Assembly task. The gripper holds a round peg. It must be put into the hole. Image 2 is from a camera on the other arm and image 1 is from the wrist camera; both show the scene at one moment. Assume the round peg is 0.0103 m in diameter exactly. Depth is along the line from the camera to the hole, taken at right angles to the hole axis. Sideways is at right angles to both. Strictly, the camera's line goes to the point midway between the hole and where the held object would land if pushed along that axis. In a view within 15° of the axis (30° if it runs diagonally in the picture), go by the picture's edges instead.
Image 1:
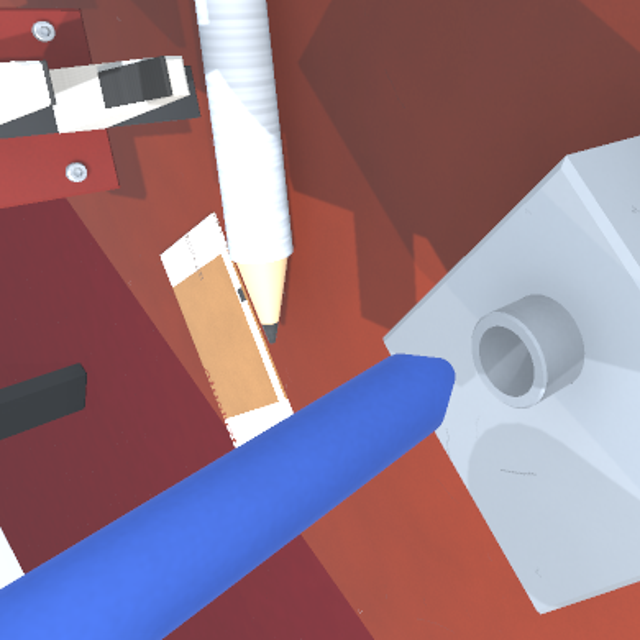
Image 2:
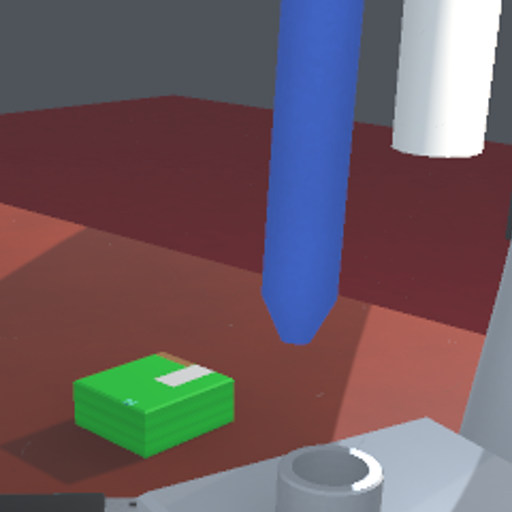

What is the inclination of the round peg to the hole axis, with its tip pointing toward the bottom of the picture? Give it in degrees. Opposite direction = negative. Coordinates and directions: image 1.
-6
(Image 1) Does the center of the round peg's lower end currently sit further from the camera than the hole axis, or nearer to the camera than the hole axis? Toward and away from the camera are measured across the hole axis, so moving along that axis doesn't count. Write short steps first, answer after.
Image 1: tip at (442, 372), hole at (505, 361)
Image 2: tip at (295, 341), hole at (330, 467)
Let g be the gap along the axis, d the offset away from image 1's camera, and s the offset downward in image 1
s ≈ -2.5 mm
In image 1 it looks 7.6 mm out along the axis: 0.76 g + 0.65 d + 0.01 s = 7.6
In image 2 it looks 16.9 mm out along the axis: 0.89 g - 0.39 d + 0.24 s = 16.9
Solving: g = 16.4 mm, d = -7.4 mm
=> Nearer
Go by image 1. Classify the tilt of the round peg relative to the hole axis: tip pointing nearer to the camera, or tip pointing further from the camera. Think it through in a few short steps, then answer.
If it were straight, the round peg would be seen about 54° from end-on
It's seen about 46° from end-on
Its tail end leans 54 - 46 = 8° nearer to the camera, so its tip points further from the camera
=> Further
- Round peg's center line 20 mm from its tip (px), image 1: (326, 451)
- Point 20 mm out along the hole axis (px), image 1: (399, 416)
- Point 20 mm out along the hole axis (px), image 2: (340, 331)
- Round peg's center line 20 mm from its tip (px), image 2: (307, 190)
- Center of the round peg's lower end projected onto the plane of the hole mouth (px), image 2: (290, 448)
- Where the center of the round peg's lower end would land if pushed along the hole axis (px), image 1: (529, 330)
